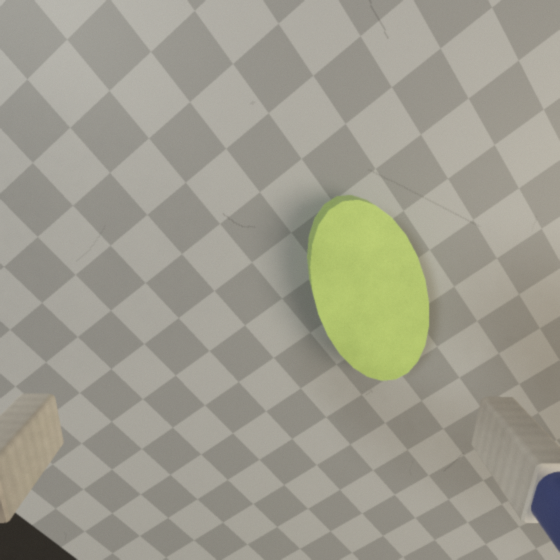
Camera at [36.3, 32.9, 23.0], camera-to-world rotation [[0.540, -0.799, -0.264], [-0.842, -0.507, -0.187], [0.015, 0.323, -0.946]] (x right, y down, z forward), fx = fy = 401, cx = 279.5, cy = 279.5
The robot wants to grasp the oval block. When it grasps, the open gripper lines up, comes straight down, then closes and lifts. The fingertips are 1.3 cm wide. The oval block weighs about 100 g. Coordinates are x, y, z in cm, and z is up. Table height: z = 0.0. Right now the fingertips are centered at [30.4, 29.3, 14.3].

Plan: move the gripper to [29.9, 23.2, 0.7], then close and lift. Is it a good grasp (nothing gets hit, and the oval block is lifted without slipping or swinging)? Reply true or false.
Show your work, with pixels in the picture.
Open fingertips: [261, 324] and [438, 326]
Their height above the table: 0.7 cm
Way in: clear.
The fingers overlap it by 1.4 cm from their tips.
Width at the pads: 5.9 cm
Once gripped, the pads press on it about 10° from head-on.
Weight: about 100 g
Center of mass: [367, 290], 2.5 cm horizontally from the middle of where it's gripped
The pads can hold that.
Answer: true
